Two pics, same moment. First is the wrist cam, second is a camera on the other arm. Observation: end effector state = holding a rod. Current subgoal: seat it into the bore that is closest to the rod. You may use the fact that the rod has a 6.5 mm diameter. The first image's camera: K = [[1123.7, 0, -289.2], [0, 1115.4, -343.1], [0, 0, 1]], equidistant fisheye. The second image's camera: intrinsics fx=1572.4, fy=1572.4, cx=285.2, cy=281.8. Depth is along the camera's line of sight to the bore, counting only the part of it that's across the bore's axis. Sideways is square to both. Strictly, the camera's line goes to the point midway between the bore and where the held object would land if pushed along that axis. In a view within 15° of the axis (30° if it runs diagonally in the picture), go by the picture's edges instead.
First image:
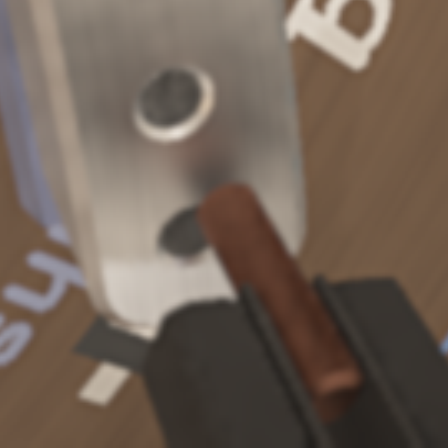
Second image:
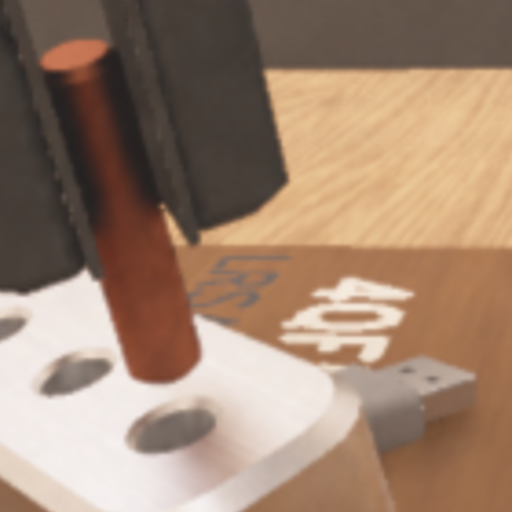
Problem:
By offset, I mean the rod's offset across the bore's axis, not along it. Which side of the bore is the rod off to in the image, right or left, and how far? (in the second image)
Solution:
Right, 1.1 mm

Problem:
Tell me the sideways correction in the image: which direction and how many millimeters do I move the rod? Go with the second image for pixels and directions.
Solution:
Left, 1.1 mm

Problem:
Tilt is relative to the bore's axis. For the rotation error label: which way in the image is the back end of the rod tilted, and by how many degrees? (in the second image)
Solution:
Right, 3°

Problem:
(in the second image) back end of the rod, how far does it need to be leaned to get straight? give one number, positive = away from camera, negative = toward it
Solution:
+7°

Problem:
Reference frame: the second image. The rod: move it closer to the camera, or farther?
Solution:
Closer

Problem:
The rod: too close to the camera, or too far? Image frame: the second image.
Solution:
Too far

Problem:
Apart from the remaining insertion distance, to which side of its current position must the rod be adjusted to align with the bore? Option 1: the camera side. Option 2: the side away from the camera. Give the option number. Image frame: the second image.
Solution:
1
